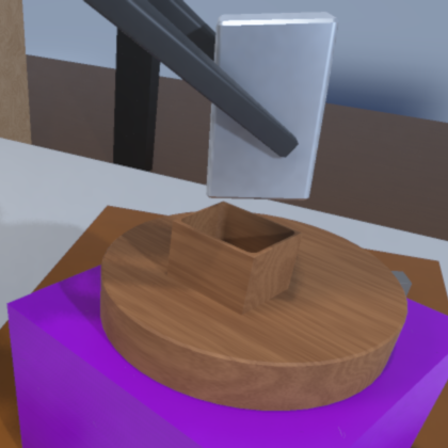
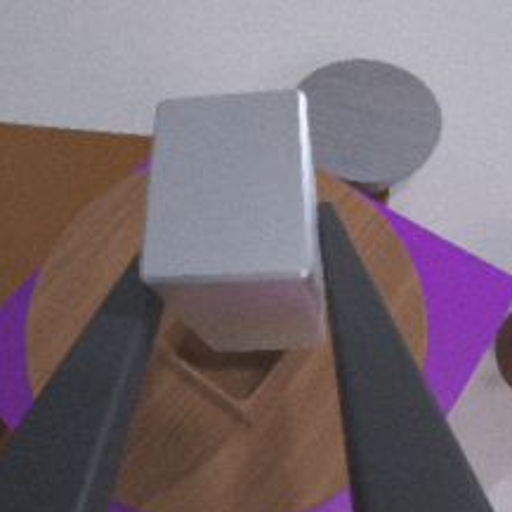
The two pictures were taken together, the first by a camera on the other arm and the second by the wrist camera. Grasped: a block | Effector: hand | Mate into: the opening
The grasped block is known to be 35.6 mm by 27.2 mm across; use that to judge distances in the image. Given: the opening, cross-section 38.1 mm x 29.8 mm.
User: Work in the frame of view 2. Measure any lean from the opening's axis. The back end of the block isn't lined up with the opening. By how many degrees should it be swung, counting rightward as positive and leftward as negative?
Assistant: +4°
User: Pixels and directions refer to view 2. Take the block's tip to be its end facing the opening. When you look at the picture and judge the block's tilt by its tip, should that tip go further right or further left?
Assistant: The tip should go further left.
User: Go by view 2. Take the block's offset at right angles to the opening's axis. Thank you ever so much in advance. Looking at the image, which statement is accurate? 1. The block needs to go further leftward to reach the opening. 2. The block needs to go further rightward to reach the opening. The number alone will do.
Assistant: 1
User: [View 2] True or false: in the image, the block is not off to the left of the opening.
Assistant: True
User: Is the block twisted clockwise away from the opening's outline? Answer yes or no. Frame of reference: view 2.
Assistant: No
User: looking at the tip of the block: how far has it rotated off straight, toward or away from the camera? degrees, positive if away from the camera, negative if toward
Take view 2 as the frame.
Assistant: +4°
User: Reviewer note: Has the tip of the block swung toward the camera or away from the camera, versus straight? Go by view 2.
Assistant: The tip has swung 4° away from the camera.
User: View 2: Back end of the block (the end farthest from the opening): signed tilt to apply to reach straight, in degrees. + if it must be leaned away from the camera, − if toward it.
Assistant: 4°
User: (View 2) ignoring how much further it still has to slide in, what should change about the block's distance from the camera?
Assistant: make it closer
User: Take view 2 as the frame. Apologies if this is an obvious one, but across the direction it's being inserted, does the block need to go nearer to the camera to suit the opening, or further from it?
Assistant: nearer
